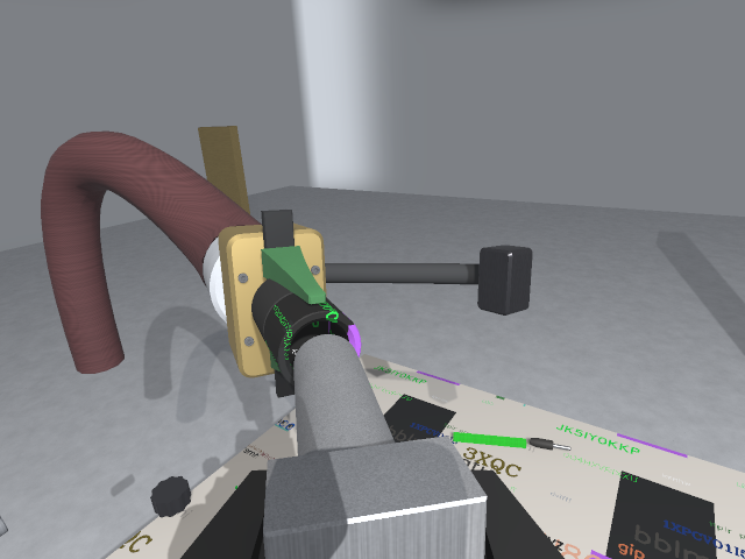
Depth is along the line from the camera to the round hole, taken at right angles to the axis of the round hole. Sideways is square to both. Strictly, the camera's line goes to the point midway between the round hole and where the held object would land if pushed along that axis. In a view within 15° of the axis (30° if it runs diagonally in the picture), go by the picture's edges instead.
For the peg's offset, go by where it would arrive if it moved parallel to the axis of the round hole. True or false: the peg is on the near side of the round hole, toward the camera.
False
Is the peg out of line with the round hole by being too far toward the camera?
No
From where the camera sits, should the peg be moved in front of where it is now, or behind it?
in front
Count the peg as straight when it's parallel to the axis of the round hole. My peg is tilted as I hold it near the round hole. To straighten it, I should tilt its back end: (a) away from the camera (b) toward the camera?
a
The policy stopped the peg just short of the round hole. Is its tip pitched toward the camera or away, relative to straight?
Its tip is pitched away from the camera.
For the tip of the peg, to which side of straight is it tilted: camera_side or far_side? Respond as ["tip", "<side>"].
["tip", "far_side"]
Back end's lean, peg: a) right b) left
b
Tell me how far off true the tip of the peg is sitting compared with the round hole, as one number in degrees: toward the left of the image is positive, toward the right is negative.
-9°
